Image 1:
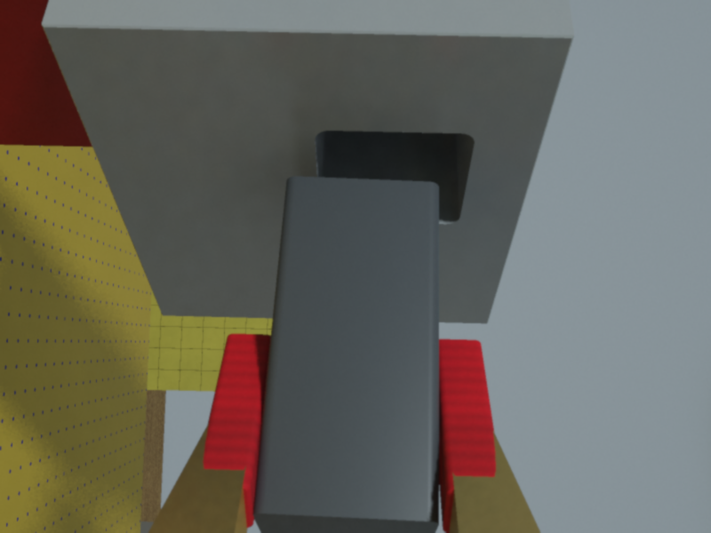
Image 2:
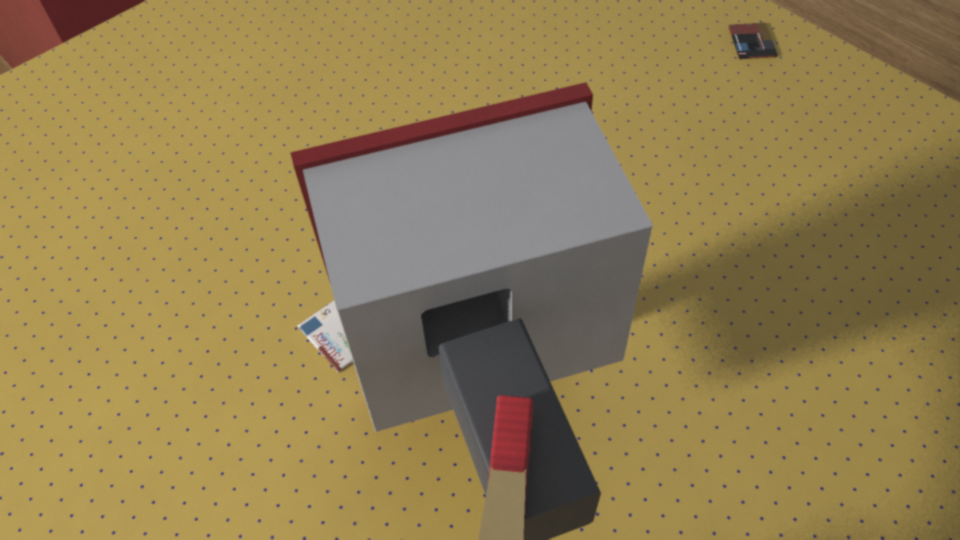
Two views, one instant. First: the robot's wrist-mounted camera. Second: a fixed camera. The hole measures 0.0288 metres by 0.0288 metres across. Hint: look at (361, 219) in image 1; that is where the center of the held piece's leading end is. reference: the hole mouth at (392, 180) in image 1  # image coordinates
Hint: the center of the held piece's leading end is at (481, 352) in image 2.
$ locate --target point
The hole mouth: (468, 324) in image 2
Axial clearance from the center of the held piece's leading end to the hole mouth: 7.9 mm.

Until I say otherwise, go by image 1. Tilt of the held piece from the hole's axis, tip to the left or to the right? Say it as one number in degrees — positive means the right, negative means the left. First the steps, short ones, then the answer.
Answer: Tip at (361, 219)
50 mm back along its center line: (348, 483)
If it were straight, that would be at (354, 478)
The difference has a component of 6.4 px to the left
At about 6.23 px/mm, that's 6.4 / 6.23 = 1.0 mm
Its tail end leans asin(1.0 / 50) = 1° that way, so its tip points to the right
So: +1
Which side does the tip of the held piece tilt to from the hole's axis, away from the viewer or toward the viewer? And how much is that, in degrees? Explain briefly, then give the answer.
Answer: If it were straight, the held piece would be seen about 56° from end-on
It's seen about 59° from end-on
Its tail end leans 59 - 56 = 3° away from the viewer, so its tip points toward the viewer
So: Toward, 3°
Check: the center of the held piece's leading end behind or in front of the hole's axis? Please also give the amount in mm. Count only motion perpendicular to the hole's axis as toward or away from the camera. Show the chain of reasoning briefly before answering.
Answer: Image 1: tip at (361, 219), hole at (392, 180)
Image 2: tip at (481, 352), hole at (468, 324)
Let g be the gap along the axis, d the offset away from image 1's camera, and s the offset to the right in image 1
s ≈ -5.6 mm
In image 1 it looks 7.2 mm out along the axis: 0.8 g + 0.6 d + 0.01 s = 7.2
In image 2 it looks 1.0 mm across the axis (right is positive): 0.99 d + 0.12 s = 1.0
Solving: g = 7.8 mm, d = 1.7 mm
So: Behind, 1.7 mm
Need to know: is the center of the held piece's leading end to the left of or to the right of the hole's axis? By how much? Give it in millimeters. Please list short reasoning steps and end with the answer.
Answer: Tip at (361, 219), hole at (392, 180)
Gap along the axis ≈ 7.9 mm
Pushed straight in, it lands at (362, 185)
Its miss has a component of 29.2 px to the left
Scale that way ≈ 5.16 px/mm
Offset = 29.2 / 5.16 = 5.7 mm
So: Left, 5.7 mm
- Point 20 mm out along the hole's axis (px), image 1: (391, 269)
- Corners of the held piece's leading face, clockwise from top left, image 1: (285, 175), (439, 182), (427, 256), (294, 250)
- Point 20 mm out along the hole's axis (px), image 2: (487, 377)
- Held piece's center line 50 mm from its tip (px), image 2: (541, 497)
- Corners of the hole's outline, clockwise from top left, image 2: (420, 311), (511, 286), (511, 335), (428, 359)
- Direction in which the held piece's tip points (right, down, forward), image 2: [-0.34, -0.77, 0.54]
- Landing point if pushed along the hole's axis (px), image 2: (474, 331)
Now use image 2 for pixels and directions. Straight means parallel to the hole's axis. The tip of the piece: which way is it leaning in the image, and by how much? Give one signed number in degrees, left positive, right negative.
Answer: 3°
